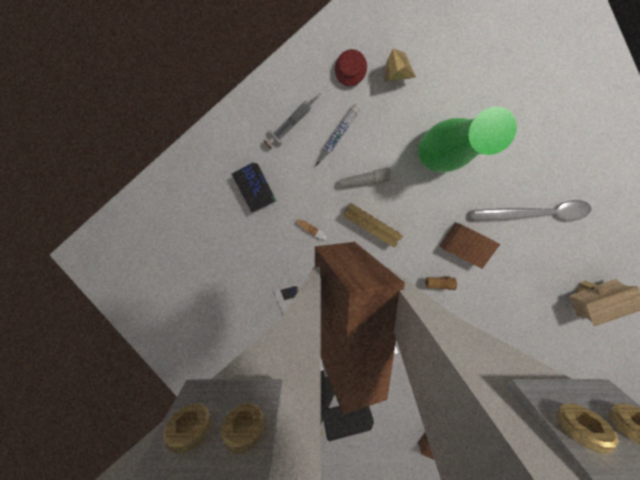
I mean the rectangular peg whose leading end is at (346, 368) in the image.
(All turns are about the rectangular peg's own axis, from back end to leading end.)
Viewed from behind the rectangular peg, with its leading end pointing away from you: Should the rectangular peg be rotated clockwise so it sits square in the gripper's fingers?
yes
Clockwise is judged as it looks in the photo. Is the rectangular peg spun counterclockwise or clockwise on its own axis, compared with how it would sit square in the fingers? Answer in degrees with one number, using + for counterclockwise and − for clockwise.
+18
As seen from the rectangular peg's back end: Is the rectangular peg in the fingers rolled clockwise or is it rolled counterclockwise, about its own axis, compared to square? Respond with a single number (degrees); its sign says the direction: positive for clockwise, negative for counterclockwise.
-18
